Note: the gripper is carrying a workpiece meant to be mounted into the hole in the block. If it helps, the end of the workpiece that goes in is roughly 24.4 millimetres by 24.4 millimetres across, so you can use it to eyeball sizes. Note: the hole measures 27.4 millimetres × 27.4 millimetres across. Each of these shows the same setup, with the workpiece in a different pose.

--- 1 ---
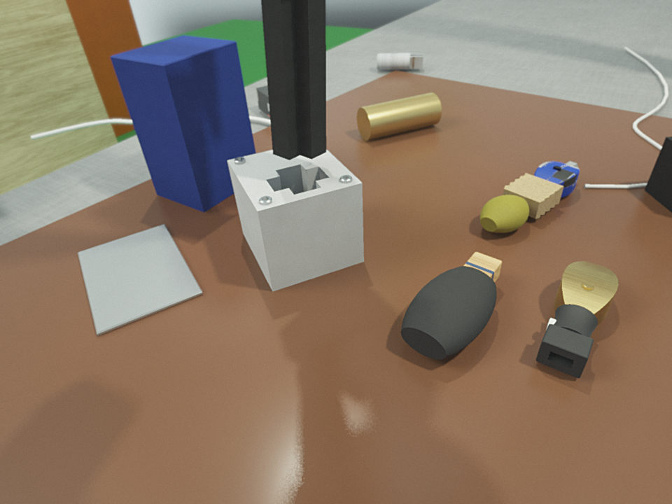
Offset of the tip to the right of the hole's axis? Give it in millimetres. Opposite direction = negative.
+2.4
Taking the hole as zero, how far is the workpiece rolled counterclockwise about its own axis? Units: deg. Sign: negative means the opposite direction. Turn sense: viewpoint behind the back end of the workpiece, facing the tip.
+27
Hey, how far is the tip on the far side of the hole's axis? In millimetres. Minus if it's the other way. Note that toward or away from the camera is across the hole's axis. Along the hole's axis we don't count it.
+6.4
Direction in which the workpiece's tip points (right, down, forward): [-0.01, 0.81, 0.58]

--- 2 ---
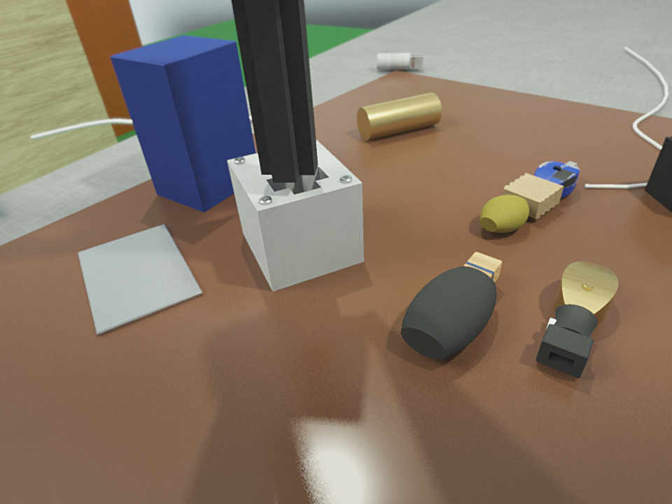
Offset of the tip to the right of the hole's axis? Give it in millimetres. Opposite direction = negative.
-2.9
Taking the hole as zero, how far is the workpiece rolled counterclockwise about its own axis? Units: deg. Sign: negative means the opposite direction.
-31
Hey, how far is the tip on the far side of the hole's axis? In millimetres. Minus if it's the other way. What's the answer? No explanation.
-4.4
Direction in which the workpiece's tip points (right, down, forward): [0.06, 0.79, 0.60]

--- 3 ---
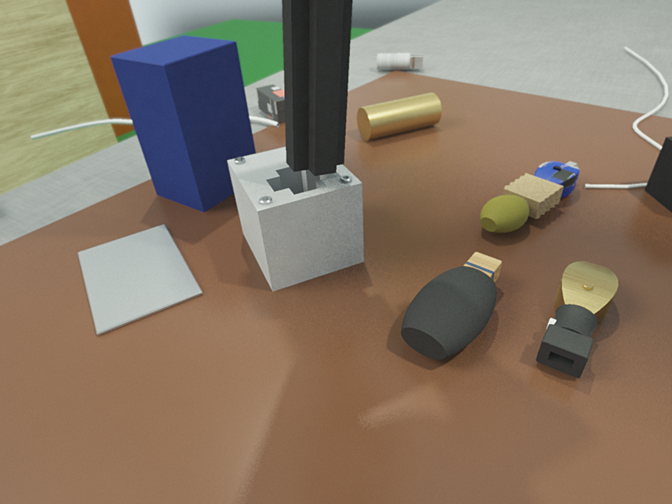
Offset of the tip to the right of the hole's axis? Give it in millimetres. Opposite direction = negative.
+8.9
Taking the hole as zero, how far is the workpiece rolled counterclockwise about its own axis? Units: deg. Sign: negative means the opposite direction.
0
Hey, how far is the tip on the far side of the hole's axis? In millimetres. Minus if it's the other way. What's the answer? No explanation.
-2.9
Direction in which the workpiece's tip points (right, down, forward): [-0.04, 0.82, 0.57]

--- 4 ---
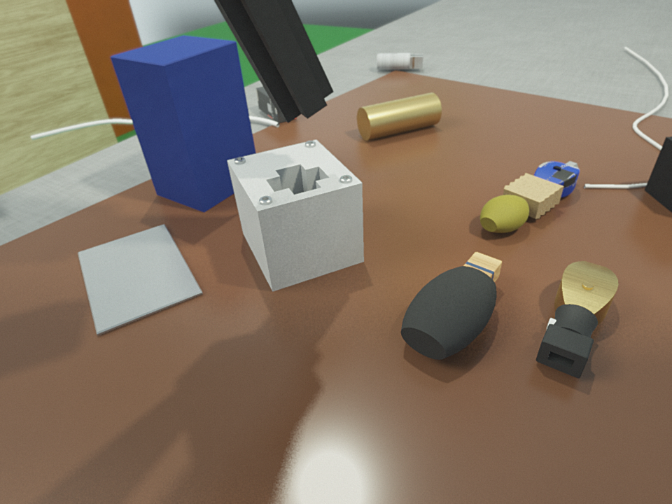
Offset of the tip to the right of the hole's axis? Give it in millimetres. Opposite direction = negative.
+7.8
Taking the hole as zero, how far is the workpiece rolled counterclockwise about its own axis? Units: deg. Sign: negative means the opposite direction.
+1
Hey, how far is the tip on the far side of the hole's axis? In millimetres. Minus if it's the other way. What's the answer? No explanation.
+7.4
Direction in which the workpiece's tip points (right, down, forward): [0.40, 0.63, 0.67]

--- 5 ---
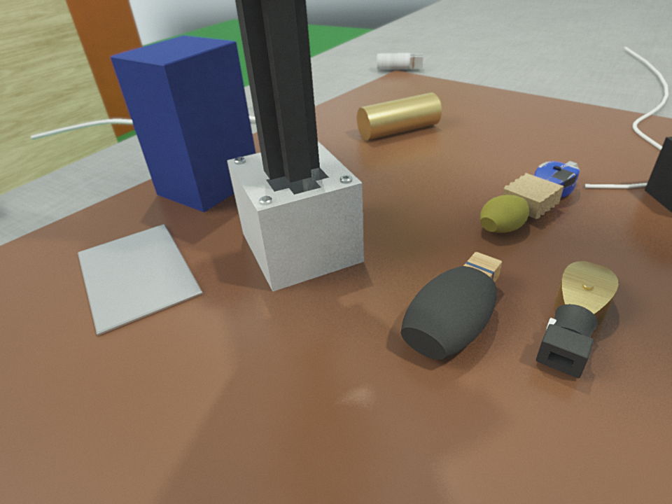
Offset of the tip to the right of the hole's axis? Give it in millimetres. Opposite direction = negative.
-2.1
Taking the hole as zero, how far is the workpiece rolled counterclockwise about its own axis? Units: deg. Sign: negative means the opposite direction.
0
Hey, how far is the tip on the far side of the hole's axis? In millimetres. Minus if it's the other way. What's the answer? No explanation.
+1.0
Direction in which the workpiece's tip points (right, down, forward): [0.06, 0.79, 0.60]

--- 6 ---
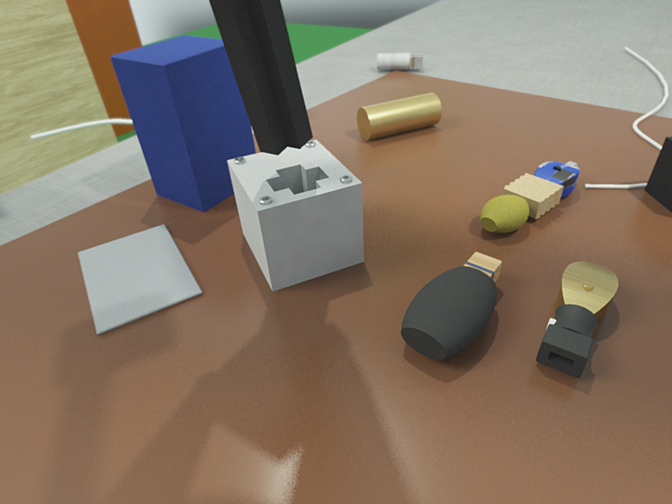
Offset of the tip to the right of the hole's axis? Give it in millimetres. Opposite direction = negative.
-3.4
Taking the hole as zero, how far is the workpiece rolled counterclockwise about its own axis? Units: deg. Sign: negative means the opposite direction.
+33
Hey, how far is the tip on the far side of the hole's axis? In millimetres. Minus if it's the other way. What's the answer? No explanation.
+4.2
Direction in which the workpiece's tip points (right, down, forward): [0.18, 0.71, 0.68]

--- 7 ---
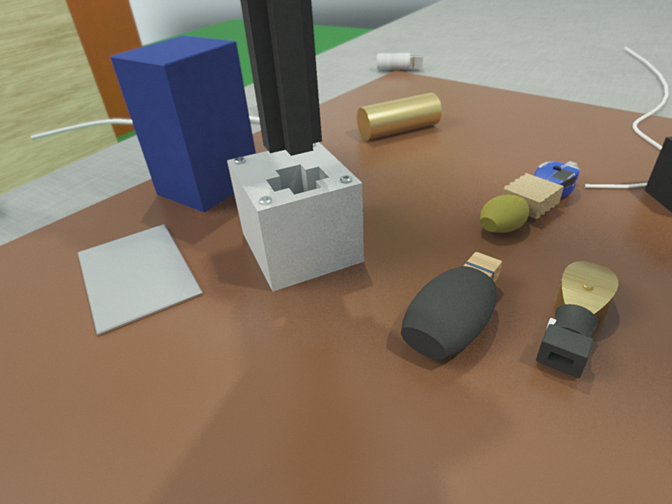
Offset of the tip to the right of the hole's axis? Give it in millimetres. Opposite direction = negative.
-0.2
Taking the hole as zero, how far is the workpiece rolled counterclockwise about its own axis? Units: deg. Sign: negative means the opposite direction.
0
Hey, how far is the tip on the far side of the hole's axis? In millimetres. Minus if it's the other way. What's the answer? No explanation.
-0.5
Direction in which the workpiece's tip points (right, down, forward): [0.05, 0.80, 0.60]

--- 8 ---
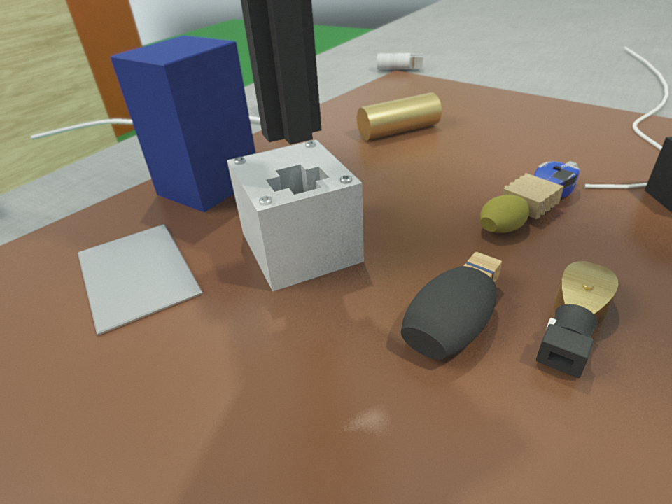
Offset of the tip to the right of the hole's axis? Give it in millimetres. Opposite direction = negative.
0.0
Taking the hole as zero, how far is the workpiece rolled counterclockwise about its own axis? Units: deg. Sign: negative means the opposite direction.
0
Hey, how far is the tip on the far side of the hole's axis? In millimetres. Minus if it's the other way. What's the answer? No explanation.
0.0
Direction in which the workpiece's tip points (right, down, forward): [0.06, 0.79, 0.60]
